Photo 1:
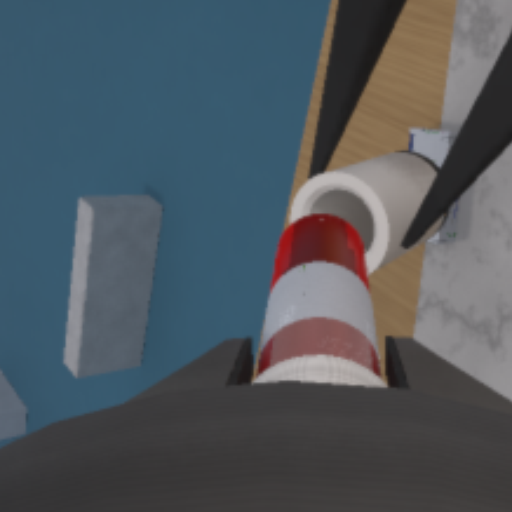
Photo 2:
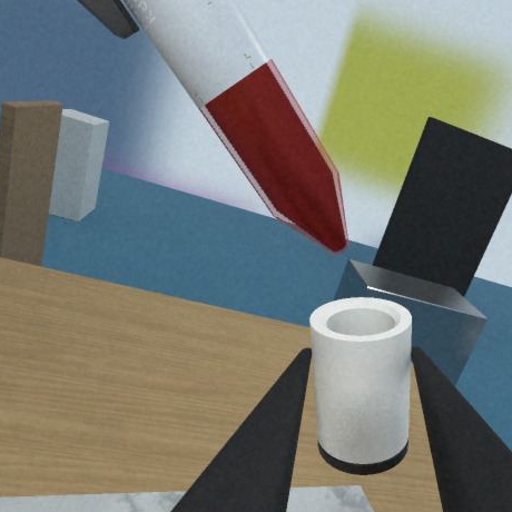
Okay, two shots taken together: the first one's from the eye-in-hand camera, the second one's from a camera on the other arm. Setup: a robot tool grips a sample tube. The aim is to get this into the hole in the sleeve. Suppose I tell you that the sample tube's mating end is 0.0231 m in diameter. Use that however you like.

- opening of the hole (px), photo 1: [338, 227]
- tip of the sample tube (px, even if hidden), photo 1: [321, 229]
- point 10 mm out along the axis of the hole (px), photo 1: [322, 234]
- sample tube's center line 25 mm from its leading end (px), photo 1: [320, 261]
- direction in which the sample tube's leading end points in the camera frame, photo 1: [-0.01, -0.40, 0.92]
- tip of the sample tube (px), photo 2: [341, 249]
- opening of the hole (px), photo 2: [360, 317]
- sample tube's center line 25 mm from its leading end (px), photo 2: [297, 181]
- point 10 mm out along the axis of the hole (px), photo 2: [360, 291]
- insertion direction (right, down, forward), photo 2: [0.04, 0.92, 0.40]
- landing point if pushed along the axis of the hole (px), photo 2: [343, 330]
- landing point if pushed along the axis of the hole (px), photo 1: [365, 210]
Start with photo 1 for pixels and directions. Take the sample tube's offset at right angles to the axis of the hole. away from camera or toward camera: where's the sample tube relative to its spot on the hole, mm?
toward camera, 11.7 mm
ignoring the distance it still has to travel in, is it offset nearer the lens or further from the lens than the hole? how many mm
nearer the lens, 11.7 mm
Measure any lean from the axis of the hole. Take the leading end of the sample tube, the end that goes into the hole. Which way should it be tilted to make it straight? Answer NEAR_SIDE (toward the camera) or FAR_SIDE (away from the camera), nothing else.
NEAR_SIDE
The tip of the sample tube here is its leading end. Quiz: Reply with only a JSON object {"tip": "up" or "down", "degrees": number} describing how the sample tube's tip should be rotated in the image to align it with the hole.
{"tip": "down", "degrees": 18}
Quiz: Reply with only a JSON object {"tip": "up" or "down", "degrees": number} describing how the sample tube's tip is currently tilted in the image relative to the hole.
{"tip": "up", "degrees": 18}
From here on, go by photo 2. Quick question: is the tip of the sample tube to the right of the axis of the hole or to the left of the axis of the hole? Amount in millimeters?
5.9 mm left
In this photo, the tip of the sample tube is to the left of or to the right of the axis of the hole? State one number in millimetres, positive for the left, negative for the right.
5.9
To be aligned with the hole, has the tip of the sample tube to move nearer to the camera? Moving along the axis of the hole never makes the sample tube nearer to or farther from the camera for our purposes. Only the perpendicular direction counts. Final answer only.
no
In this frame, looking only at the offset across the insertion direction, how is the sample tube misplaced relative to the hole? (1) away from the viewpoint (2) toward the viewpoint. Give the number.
2
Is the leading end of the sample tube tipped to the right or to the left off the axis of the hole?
right
